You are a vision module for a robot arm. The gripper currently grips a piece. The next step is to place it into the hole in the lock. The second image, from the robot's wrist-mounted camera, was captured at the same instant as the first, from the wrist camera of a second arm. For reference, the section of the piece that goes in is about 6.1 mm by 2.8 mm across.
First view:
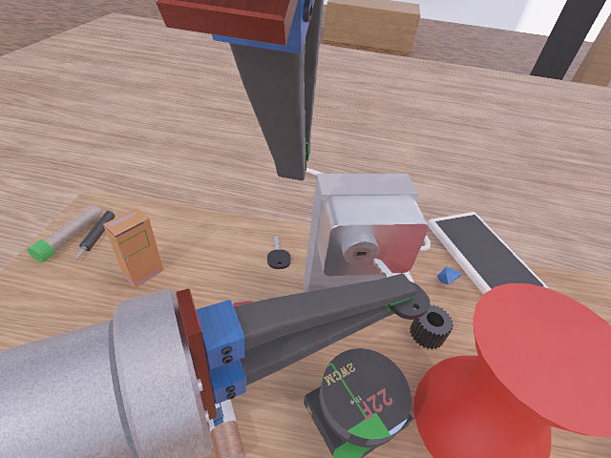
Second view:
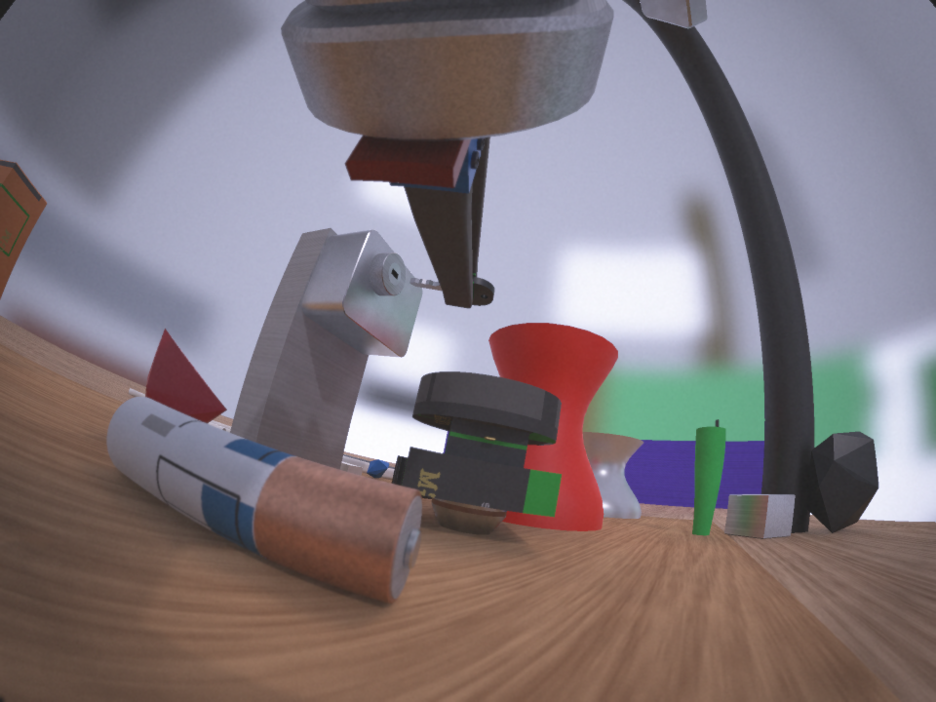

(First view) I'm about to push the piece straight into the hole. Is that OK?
No. Swing the piece's back end 19 degrees left and 8 degrees toward the camera, pivoting on its tip. Shift the piece 6.8 mm left and 2.9 mm toward the camera. Then guide it straight in.
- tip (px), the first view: (374, 260)
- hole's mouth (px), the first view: (361, 253)
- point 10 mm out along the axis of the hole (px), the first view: (365, 265)
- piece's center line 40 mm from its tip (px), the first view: (413, 307)
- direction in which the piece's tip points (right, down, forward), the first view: [-0.45, -0.63, 0.63]
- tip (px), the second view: (410, 280)
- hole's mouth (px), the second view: (394, 274)
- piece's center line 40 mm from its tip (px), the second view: (482, 293)
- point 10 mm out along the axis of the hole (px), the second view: (410, 273)
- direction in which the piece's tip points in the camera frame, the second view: [-0.98, -0.19, 0.02]
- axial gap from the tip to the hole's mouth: 6.1 mm
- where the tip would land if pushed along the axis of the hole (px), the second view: (401, 281)
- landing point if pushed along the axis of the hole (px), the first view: (372, 253)
